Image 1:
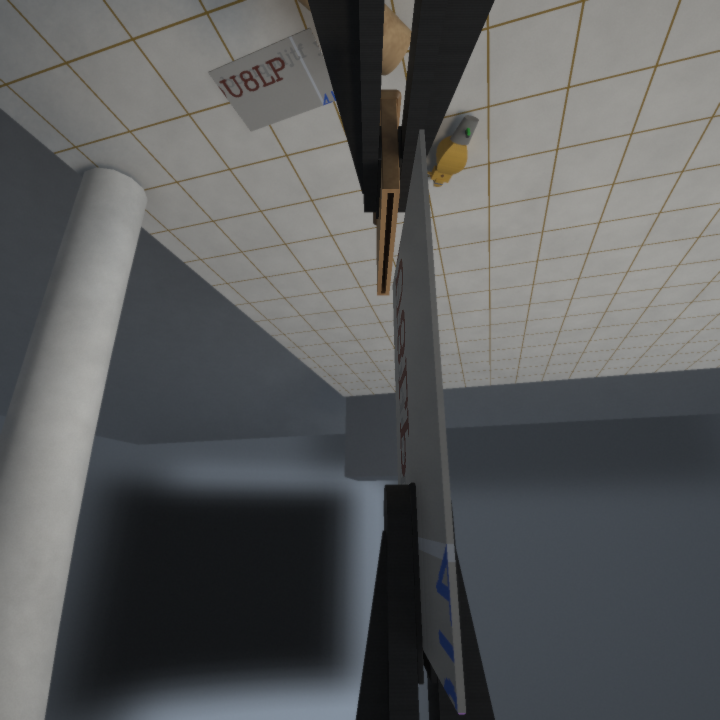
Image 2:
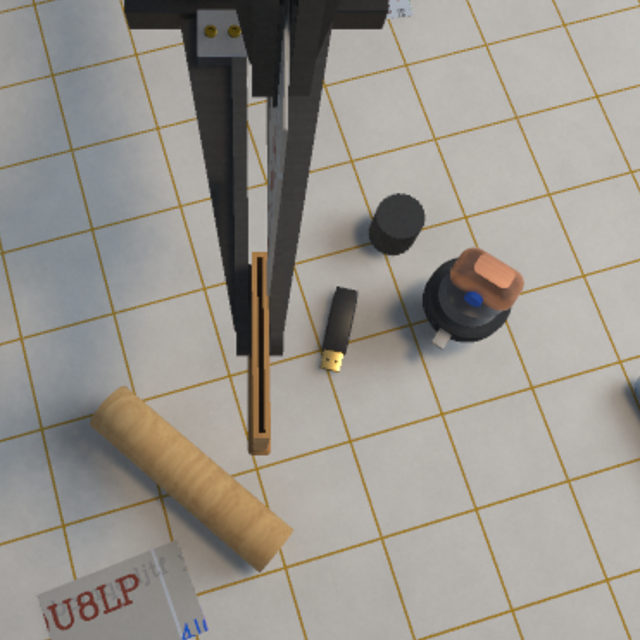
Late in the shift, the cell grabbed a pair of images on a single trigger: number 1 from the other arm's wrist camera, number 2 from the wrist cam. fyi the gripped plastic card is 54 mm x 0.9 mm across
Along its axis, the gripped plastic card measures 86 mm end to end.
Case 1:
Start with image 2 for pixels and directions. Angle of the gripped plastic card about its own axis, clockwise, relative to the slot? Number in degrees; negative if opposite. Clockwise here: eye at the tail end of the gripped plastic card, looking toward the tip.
2

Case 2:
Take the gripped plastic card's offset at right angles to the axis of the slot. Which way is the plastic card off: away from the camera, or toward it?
away

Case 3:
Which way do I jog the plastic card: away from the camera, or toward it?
toward

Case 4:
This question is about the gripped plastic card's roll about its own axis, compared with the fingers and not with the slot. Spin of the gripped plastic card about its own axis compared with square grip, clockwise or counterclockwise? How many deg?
1 degree clockwise

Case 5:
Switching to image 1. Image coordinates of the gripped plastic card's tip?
(404, 226)

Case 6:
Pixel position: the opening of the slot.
(386, 252)

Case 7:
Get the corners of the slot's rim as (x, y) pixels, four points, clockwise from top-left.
(387, 194), (394, 194), (385, 292), (381, 292)

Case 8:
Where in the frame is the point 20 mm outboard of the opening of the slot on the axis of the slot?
(387, 304)

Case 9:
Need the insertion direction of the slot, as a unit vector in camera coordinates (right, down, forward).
[0.00, -0.93, 0.37]

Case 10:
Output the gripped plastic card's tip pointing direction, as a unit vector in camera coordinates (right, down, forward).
[0.00, -0.93, 0.37]

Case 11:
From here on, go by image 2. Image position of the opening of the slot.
(261, 342)

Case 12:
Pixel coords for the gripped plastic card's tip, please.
(269, 207)

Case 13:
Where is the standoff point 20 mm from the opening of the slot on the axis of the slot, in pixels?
(262, 323)

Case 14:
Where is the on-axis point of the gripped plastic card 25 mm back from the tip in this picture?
(272, 164)

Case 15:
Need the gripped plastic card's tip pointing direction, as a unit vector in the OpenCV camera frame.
[-0.01, 0.24, 0.97]

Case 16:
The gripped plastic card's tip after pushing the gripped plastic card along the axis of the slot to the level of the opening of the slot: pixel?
(267, 232)

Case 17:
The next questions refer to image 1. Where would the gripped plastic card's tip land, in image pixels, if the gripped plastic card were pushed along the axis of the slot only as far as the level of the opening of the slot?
(402, 169)
